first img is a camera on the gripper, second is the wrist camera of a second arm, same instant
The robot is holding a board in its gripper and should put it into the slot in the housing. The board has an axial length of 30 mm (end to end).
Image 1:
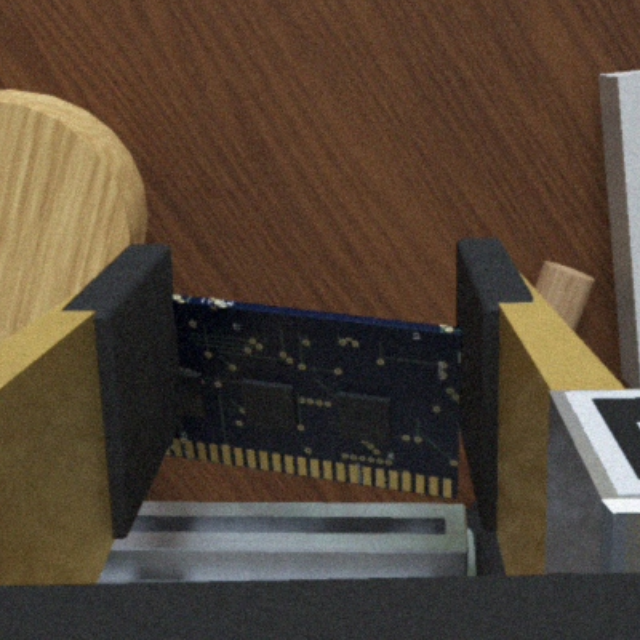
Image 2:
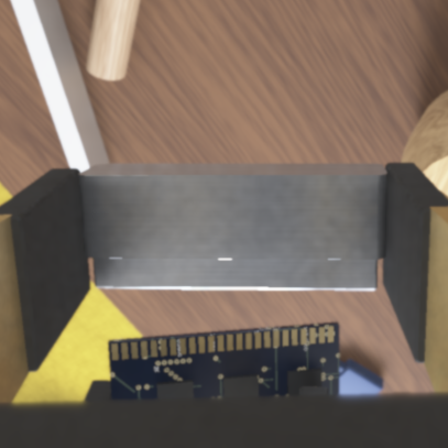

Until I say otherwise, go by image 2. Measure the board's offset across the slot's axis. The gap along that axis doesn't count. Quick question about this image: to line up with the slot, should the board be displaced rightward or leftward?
It should be displaced rightward.
